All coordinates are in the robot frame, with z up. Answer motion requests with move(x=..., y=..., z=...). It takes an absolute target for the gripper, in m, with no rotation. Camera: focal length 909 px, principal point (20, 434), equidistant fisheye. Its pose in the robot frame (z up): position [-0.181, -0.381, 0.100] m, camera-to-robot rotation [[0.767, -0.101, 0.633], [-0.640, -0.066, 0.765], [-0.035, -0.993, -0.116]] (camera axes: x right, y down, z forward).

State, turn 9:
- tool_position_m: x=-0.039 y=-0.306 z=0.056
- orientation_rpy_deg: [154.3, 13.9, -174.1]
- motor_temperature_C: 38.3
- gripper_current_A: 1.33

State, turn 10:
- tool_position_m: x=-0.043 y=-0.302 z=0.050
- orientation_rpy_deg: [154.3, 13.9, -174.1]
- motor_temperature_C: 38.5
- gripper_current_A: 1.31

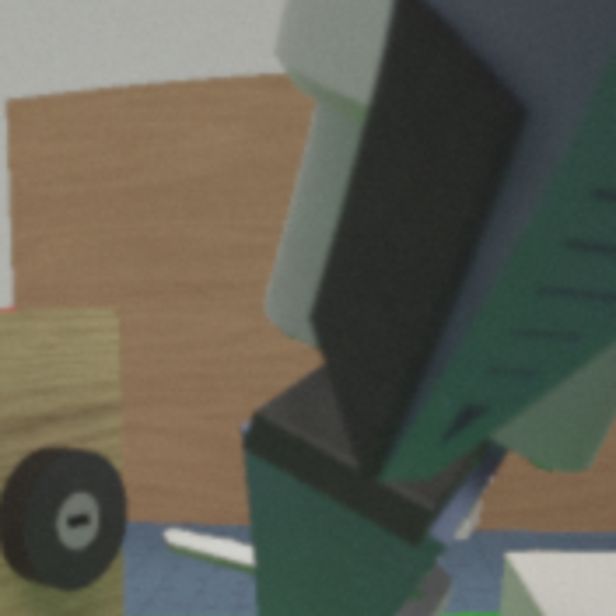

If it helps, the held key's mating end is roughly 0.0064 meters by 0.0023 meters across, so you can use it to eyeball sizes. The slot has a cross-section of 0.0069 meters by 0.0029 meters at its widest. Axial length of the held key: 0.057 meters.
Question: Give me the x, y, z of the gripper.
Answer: x=-0.043 y=-0.302 z=0.050
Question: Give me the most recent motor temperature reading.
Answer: 38.5 C
